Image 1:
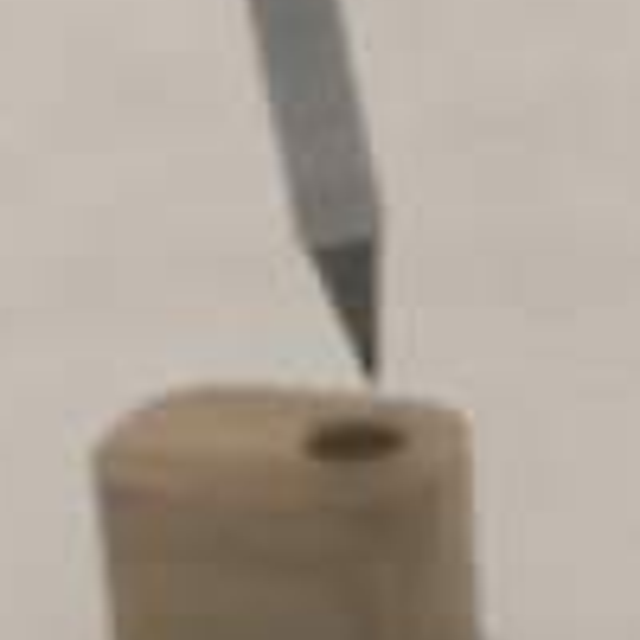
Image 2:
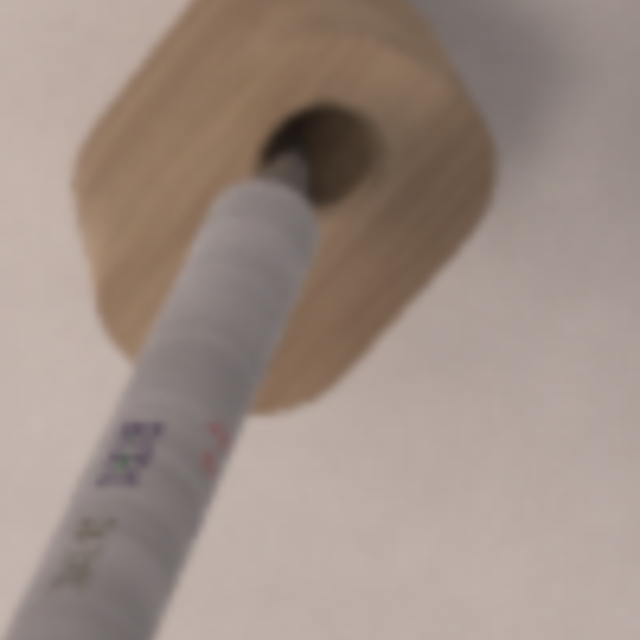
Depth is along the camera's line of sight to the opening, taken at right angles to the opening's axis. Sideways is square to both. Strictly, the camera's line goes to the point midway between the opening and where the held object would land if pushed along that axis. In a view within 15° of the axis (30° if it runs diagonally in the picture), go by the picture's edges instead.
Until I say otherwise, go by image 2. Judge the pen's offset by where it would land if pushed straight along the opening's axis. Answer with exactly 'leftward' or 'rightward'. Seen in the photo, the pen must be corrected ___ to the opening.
rightward

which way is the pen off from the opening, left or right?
left

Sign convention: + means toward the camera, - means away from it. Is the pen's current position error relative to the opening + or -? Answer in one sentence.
The error is +.

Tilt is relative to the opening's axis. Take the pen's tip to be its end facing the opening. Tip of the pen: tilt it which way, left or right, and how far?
21° to the left

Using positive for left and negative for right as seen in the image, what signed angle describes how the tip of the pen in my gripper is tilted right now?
-21°

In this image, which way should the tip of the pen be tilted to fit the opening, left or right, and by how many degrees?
Left, 21 degrees
